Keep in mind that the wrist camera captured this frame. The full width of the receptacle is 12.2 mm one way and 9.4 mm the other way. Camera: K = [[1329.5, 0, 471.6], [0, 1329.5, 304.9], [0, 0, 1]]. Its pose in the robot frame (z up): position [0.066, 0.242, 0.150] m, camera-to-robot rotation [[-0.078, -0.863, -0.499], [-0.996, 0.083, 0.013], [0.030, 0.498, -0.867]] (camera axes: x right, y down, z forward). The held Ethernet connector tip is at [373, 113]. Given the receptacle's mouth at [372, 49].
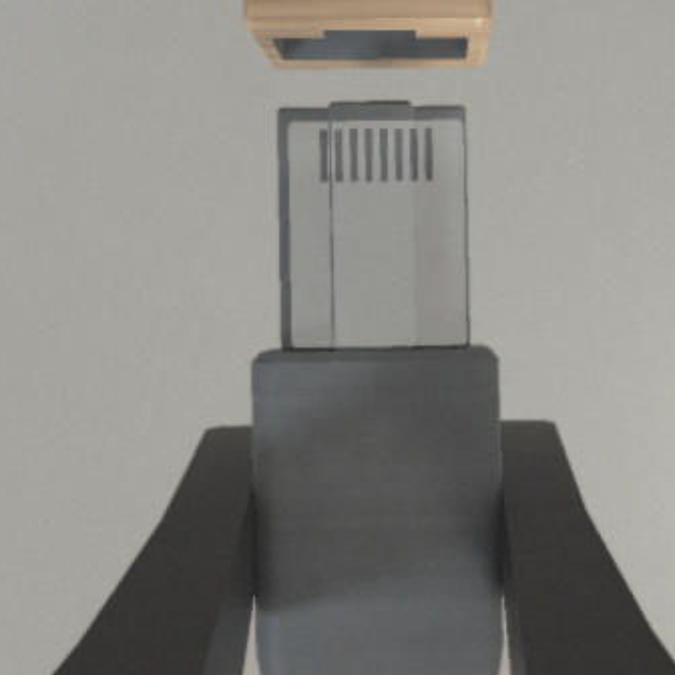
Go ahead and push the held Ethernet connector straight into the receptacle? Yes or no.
Yes. It's lined up and straight, so slide it straight in.

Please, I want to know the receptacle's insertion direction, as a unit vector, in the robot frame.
[0.86, -0.07, -0.50]

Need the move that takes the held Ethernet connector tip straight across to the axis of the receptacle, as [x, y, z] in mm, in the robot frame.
[0.0, 0.0, 0.0]

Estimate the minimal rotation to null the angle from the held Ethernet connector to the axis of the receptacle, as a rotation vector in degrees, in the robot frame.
[0, 0, 0]
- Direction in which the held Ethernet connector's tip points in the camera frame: [-0.02, -1.00, 0.00]
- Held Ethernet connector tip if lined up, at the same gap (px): [373, 113]
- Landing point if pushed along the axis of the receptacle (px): [372, 49]
